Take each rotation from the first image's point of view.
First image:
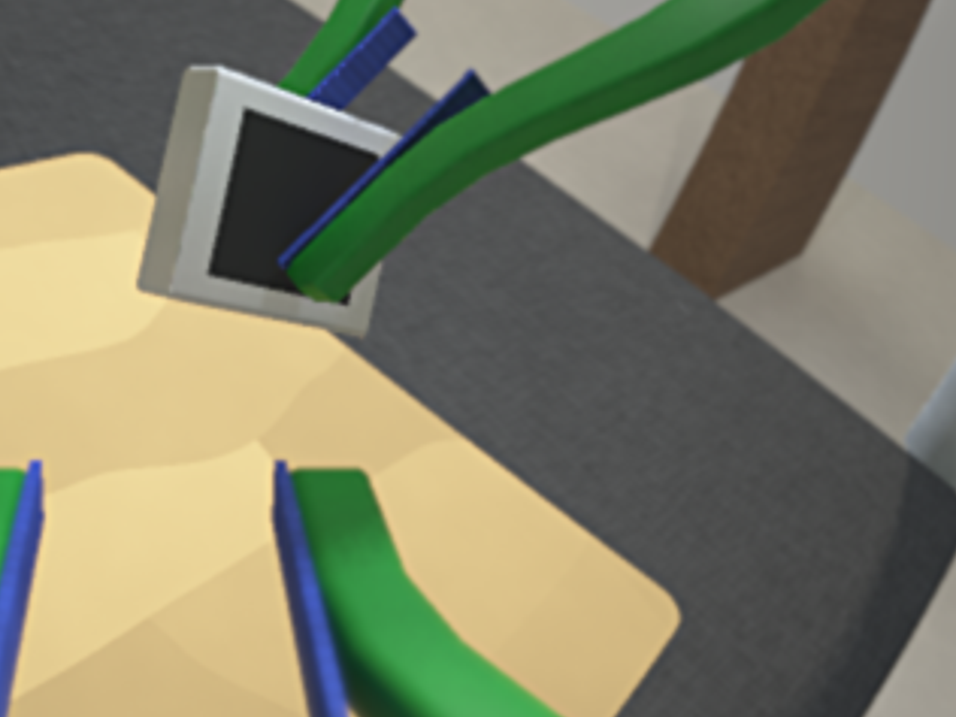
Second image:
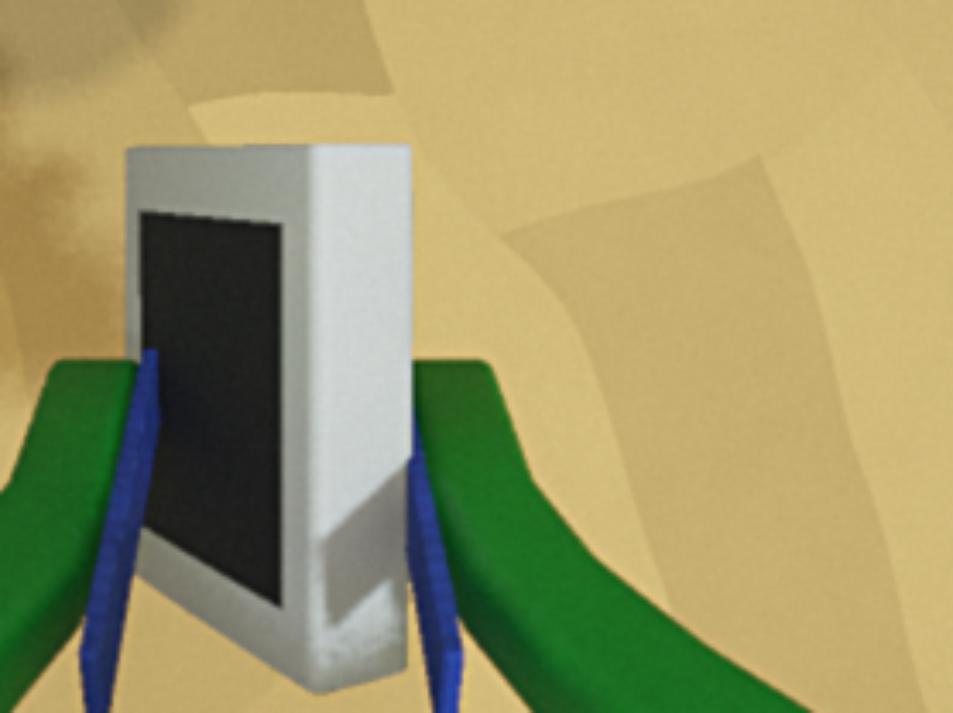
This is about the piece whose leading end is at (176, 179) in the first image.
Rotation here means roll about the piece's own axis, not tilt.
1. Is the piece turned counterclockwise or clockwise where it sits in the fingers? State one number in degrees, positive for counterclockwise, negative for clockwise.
+30

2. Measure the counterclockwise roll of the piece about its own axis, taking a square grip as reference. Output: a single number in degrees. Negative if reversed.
+30
